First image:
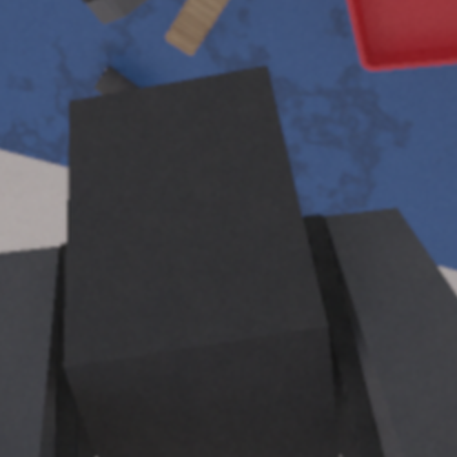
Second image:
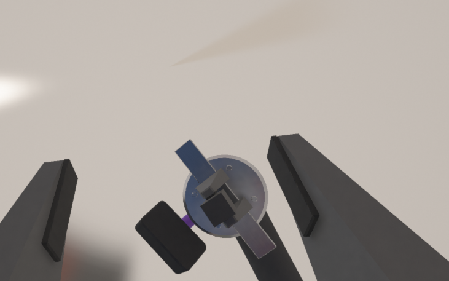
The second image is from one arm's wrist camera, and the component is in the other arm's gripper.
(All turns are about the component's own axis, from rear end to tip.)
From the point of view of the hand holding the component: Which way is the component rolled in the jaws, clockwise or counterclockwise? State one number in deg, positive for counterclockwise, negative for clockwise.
4

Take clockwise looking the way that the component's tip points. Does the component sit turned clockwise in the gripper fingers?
no

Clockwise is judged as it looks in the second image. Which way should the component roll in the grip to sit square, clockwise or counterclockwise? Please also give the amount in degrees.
counterclockwise, 4°

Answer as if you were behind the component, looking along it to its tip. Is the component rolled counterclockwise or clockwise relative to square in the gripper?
counterclockwise
